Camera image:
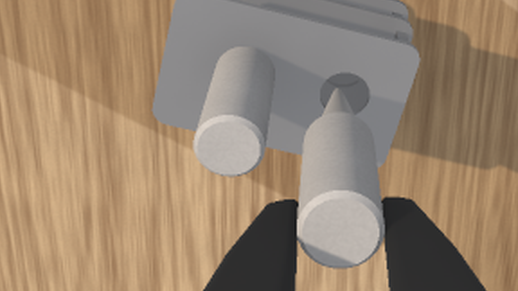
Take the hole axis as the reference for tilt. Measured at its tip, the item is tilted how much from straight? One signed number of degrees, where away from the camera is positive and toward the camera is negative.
+7.0°

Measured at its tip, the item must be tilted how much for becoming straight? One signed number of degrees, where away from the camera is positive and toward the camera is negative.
-7.0°

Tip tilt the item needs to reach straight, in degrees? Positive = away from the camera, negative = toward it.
-7.0°

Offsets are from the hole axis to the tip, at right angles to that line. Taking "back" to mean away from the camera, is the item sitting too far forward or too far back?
too far forward

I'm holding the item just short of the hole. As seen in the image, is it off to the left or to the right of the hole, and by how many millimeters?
To the left, 1.8 mm

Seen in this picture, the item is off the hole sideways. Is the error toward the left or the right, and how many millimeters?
Toward the left, 1.8 mm

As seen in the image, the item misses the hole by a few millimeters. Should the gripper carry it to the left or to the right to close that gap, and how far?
To the right, 1.8 mm
